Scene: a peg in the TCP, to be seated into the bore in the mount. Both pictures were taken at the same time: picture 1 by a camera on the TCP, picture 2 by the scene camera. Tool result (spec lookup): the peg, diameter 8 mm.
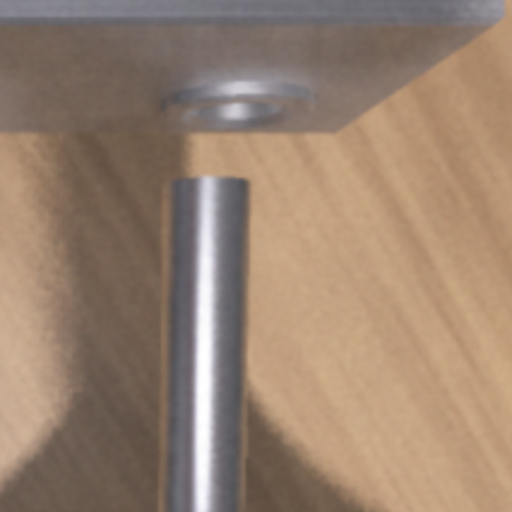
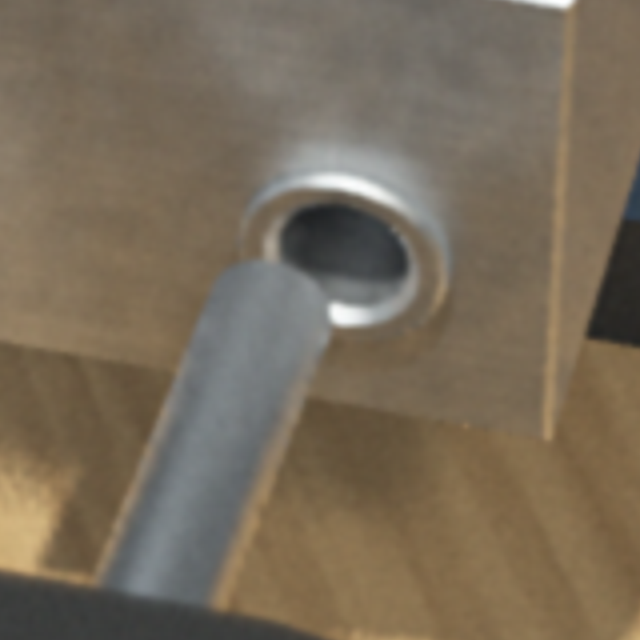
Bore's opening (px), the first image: (236, 116)
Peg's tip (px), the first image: (206, 184)
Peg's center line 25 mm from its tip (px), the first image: (202, 455)
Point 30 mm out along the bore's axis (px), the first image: (230, 441)
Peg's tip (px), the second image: (271, 308)
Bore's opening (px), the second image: (340, 263)
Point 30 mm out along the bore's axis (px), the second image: (216, 591)
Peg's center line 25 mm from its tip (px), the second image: (163, 585)
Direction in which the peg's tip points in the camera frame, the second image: [0.25, -0.63, 0.74]
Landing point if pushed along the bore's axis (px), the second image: (297, 244)
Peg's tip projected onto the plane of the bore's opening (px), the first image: (207, 114)

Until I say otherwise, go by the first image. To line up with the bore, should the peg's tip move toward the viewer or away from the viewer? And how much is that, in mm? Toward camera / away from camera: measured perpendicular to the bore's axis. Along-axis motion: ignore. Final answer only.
Away, 1.6 mm

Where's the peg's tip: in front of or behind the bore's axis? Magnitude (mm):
In front, 1.6 mm
